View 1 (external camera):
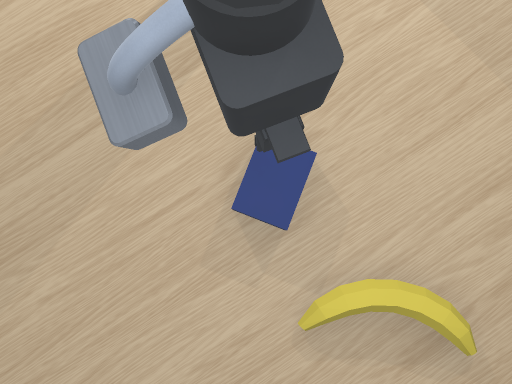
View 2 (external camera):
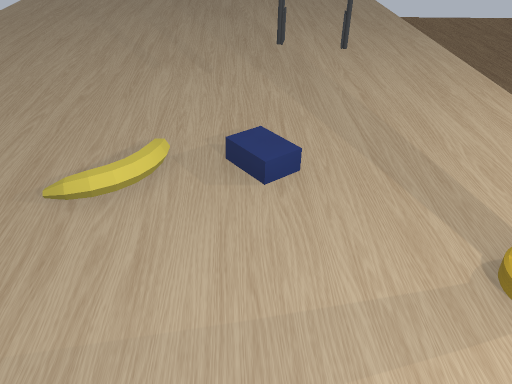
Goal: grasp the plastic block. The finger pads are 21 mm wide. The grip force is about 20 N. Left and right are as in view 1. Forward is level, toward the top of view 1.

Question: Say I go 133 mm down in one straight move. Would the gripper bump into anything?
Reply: Yes.
